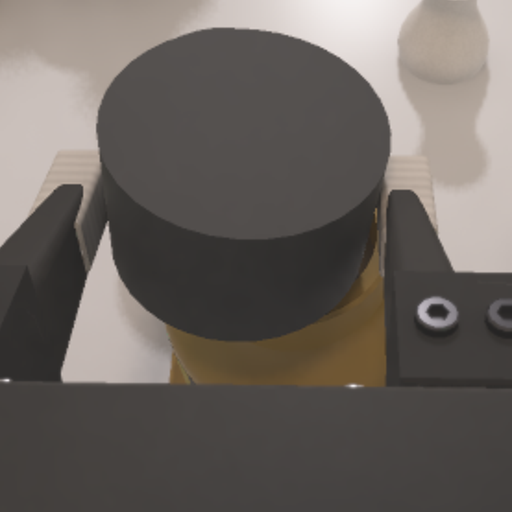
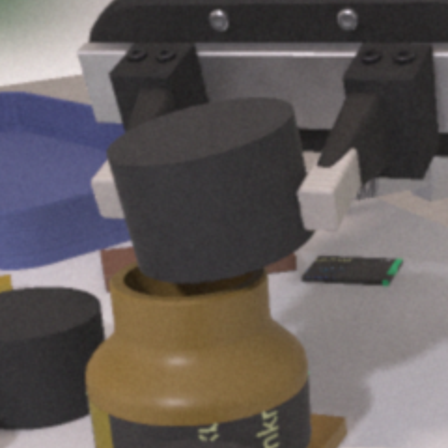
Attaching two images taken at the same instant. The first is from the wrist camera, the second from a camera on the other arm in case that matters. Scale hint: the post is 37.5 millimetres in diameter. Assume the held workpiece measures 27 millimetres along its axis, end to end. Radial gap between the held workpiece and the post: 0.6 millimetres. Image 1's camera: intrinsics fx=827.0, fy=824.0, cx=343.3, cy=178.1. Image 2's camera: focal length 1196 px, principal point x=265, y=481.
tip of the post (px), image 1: x=292, y=229
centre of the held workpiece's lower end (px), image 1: x=240, y=232
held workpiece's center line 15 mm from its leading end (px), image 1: x=244, y=175
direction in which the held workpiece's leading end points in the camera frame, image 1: [-0.14, 0.65, 0.75]
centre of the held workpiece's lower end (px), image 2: x=227, y=243
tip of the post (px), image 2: x=188, y=274
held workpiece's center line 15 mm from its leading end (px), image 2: x=212, y=181
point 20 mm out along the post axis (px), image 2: x=180, y=189
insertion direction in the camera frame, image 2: [0.06, 0.88, 0.48]
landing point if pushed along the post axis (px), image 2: x=229, y=270
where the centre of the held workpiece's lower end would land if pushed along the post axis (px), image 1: x=243, y=251

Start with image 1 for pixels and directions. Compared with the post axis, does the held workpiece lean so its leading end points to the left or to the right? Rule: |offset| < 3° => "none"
left

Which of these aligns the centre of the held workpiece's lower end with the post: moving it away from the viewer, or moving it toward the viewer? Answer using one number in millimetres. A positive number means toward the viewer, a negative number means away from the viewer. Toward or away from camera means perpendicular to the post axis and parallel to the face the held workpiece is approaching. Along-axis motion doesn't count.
-3.3

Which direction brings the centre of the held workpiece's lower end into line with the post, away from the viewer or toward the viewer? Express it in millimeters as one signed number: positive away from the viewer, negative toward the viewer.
+3.3

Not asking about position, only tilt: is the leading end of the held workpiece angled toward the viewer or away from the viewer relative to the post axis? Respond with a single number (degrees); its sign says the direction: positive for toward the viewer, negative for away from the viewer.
+5

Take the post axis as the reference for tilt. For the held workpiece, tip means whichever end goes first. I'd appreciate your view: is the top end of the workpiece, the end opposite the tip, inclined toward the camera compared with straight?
No
